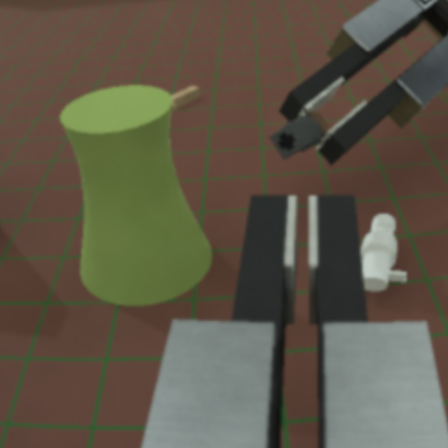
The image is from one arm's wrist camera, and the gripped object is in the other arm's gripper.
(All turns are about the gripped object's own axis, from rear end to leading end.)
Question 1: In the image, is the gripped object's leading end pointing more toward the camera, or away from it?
toward
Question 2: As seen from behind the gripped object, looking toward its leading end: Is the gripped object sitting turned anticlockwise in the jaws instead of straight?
yes
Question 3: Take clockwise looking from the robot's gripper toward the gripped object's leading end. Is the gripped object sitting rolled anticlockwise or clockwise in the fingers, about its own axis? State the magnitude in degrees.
12.0 degrees anticlockwise
